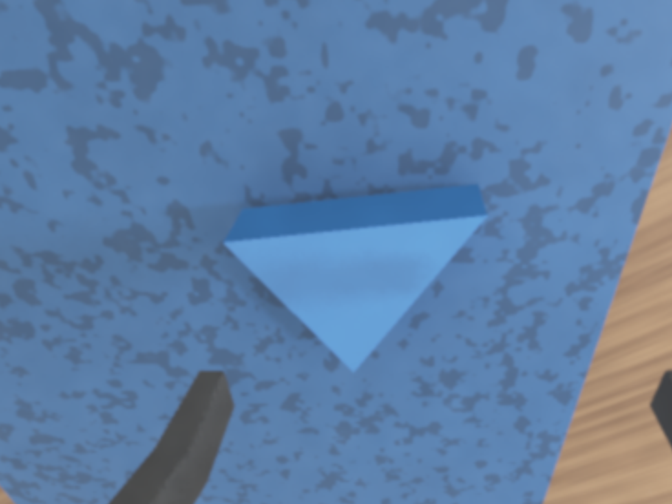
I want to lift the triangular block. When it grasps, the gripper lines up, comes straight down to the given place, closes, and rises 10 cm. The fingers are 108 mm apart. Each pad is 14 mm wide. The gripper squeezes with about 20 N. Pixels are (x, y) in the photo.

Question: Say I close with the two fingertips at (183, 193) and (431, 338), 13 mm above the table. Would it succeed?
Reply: Yes
